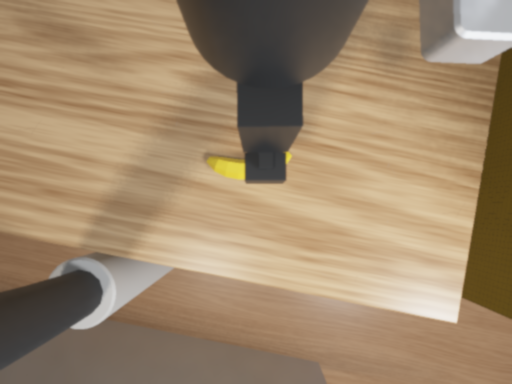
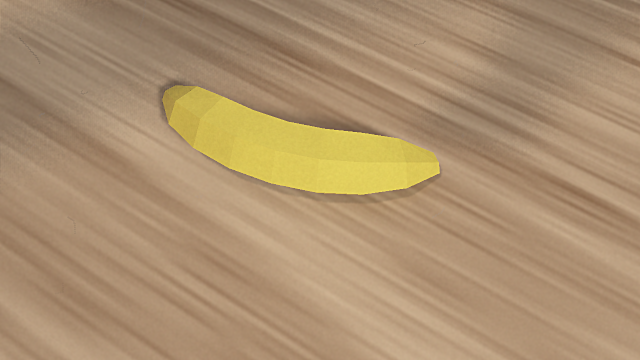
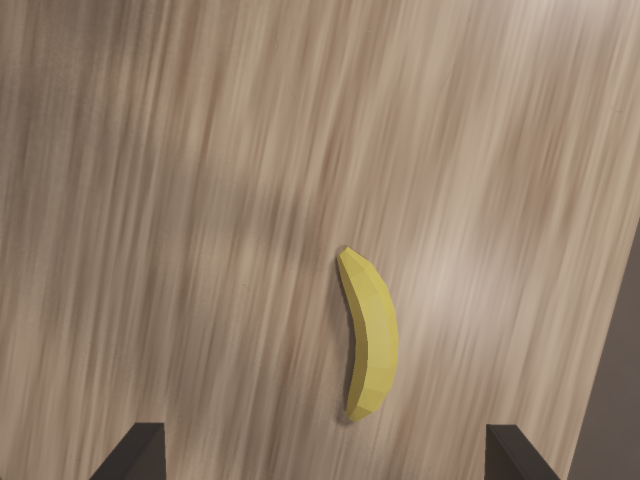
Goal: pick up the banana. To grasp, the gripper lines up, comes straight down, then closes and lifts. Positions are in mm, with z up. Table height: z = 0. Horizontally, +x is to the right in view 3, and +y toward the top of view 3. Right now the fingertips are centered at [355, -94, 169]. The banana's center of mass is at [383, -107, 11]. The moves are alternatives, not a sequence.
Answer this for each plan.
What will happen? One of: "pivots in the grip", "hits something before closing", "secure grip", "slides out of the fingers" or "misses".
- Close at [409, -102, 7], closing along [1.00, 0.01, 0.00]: secure grip
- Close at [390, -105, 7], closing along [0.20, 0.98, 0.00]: hits something before closing
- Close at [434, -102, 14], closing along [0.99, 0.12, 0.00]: hits something before closing
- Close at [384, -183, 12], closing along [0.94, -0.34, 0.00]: misses
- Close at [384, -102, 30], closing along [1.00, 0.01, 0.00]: misses
